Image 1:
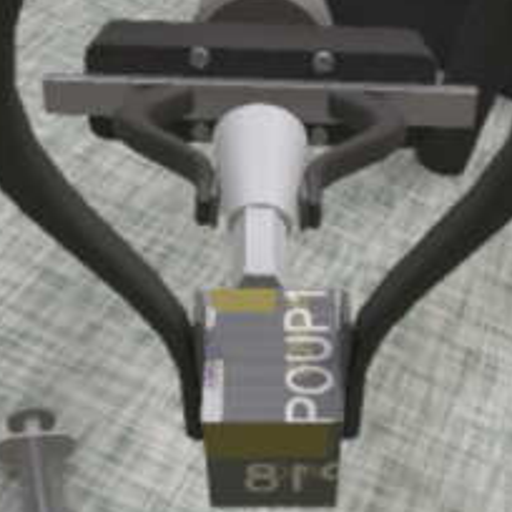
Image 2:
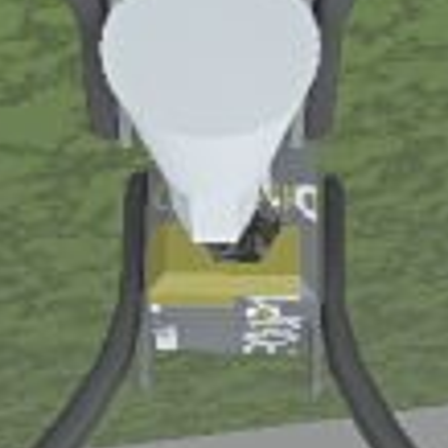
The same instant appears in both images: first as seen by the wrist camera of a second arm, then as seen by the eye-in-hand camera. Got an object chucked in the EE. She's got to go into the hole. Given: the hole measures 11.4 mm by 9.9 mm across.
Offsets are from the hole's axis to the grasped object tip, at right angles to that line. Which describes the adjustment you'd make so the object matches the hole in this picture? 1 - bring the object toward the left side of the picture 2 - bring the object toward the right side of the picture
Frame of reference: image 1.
2
